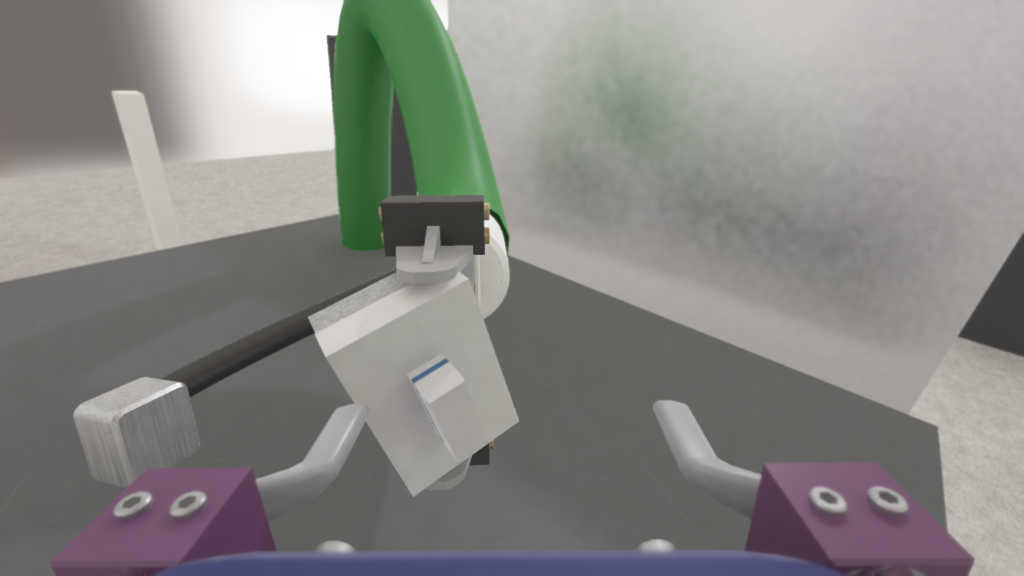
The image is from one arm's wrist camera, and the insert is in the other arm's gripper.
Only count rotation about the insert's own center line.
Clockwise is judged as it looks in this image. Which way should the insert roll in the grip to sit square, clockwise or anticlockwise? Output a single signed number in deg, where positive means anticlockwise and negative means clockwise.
-19.2
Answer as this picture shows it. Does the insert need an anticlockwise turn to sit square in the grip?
No
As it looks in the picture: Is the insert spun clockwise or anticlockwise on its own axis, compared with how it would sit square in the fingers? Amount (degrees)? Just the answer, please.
Anticlockwise, 19.2°
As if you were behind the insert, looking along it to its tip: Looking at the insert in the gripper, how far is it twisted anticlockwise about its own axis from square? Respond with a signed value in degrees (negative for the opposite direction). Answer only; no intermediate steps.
-19.2
